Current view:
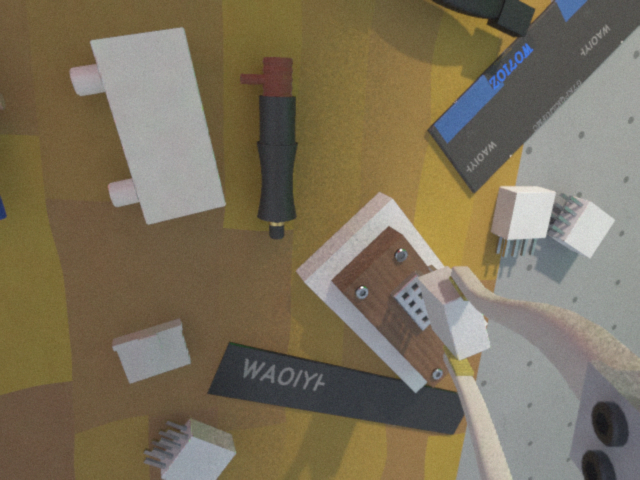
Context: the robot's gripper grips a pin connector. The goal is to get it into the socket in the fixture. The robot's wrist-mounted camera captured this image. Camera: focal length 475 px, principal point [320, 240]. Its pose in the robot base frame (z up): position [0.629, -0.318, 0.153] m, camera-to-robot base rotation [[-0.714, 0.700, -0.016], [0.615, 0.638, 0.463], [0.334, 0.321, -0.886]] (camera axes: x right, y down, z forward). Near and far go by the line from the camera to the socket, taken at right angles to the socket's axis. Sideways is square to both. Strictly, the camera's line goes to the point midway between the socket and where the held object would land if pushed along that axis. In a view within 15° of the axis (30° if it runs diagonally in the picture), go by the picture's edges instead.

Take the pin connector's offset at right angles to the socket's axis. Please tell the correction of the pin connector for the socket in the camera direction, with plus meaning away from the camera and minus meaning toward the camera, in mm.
+8.0 mm

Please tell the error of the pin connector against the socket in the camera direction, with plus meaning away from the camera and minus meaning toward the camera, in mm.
-8.0 mm

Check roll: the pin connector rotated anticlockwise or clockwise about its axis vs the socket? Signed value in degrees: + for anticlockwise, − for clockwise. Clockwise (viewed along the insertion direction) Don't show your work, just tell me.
-21

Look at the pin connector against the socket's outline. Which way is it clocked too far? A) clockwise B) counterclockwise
A

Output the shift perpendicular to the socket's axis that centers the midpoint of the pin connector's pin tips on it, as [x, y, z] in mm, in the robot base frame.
[5.6, 8.9, 0.0]

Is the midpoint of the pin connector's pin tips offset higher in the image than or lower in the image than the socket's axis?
higher

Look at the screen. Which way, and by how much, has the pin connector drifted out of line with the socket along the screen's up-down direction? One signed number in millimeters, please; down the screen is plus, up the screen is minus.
-6.7 mm

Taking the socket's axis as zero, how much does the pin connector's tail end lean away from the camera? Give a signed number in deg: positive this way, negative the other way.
-8

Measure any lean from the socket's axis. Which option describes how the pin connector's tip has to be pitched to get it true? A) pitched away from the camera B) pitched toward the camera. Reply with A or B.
B

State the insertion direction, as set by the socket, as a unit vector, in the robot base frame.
[0.00, 0.00, -1.00]

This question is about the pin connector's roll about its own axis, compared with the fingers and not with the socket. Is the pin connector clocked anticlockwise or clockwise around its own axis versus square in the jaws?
anticlockwise

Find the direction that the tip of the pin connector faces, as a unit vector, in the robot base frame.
[-0.10, 0.13, -0.99]
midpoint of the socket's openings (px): [420, 303]
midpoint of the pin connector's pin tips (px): [428, 287]
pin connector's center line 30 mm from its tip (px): [467, 326]
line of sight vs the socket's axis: 41 degrees
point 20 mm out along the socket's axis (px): [450, 328]

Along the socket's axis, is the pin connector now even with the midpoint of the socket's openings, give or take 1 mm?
no
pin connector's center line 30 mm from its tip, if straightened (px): [480, 327]
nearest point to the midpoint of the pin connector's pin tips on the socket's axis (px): [430, 311]
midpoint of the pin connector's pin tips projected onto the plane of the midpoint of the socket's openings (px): [418, 279]
